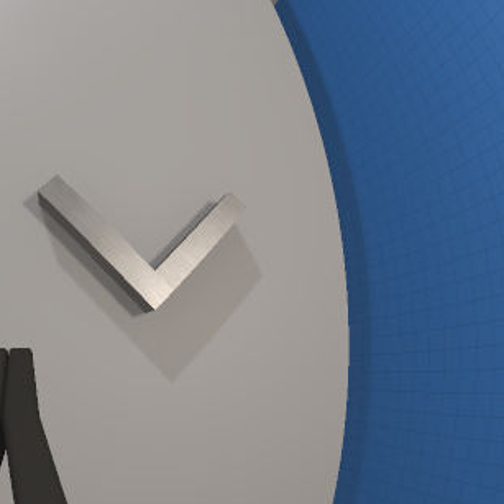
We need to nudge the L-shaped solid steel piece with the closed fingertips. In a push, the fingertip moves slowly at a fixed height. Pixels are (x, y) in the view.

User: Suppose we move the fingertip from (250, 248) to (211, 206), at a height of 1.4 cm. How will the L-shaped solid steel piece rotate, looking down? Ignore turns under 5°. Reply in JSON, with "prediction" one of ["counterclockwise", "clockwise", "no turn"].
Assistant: {"prediction": "counterclockwise"}
